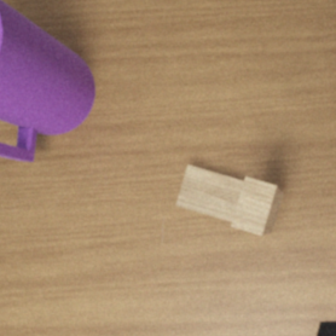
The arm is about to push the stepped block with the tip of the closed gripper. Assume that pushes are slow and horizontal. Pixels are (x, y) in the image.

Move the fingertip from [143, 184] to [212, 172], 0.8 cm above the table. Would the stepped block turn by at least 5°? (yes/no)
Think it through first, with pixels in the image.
In the image, it goes mostly right.
The center of mass is at [246, 204]. Projected to the push's height, it's at [250, 205].
The push's line passes above the center of mass.
Pushing right, above the center of mass, turns it clockwise.
Answer: yes
